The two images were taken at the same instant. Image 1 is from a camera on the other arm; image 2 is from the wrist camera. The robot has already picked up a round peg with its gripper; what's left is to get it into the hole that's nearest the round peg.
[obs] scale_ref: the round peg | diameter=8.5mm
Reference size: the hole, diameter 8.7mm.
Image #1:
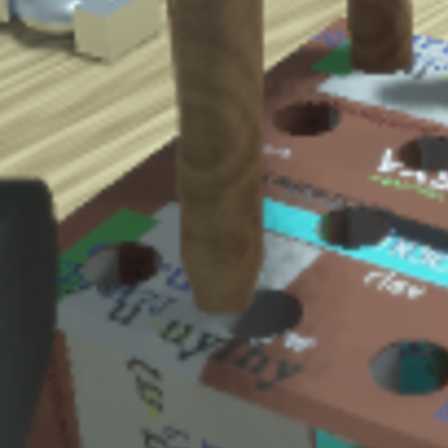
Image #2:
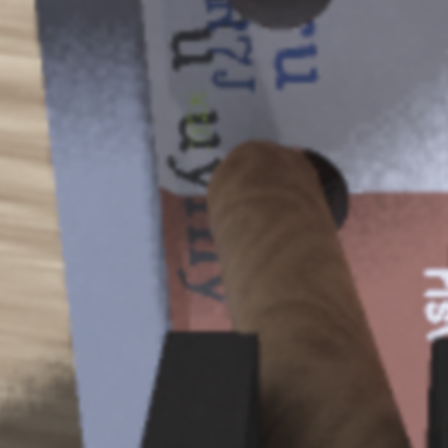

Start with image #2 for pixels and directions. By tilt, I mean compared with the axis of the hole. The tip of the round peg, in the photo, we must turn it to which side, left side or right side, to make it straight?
right
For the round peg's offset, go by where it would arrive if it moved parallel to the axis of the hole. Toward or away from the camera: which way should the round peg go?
Away from the camera
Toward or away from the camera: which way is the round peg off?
Toward the camera
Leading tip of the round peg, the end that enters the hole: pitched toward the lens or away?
Away
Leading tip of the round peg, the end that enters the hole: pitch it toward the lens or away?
Toward the lens
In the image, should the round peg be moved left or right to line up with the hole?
Right
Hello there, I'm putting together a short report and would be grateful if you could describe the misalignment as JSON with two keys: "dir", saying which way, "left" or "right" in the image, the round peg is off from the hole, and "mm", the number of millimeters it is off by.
{"dir": "left", "mm": 3.0}
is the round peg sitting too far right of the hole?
no
